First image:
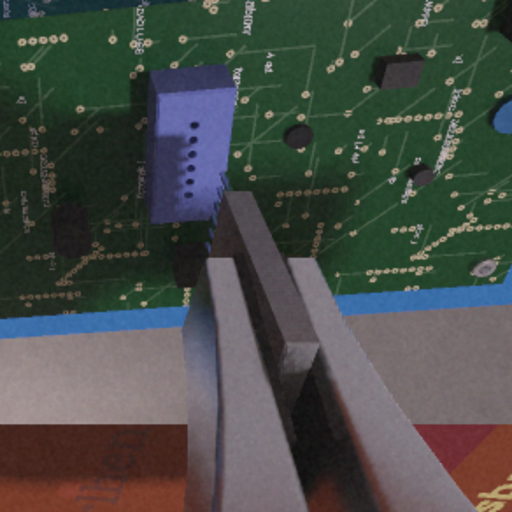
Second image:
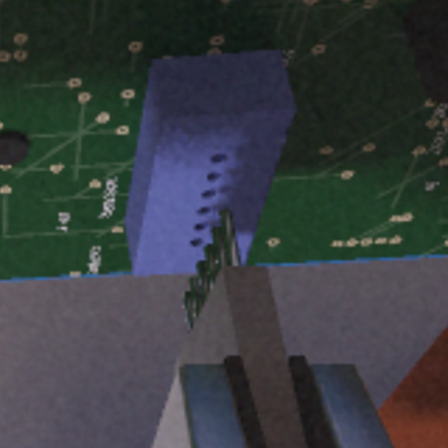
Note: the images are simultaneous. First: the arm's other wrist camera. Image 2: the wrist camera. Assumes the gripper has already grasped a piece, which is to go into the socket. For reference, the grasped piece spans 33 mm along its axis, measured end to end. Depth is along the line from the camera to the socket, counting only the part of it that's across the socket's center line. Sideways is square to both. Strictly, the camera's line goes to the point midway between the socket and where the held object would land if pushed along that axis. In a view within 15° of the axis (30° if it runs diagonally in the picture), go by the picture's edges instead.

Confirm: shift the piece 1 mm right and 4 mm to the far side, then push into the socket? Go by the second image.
Not yet. Turn the piece 5° counterclockwise, as seen from its back end. Then make that move, and guide it straight in.
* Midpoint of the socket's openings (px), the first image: (191, 162)
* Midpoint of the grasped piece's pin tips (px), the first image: (214, 210)
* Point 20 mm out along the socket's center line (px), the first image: (222, 250)
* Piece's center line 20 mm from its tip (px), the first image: (251, 308)
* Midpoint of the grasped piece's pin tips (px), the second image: (205, 255)
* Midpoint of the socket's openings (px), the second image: (207, 203)
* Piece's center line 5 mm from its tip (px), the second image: (214, 303)
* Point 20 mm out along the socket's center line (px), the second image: (245, 391)
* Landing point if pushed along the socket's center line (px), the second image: (191, 183)
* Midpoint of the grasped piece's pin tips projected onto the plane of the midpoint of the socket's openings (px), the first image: (202, 177)
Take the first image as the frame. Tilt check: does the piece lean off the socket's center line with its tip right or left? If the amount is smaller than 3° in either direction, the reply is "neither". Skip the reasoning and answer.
neither
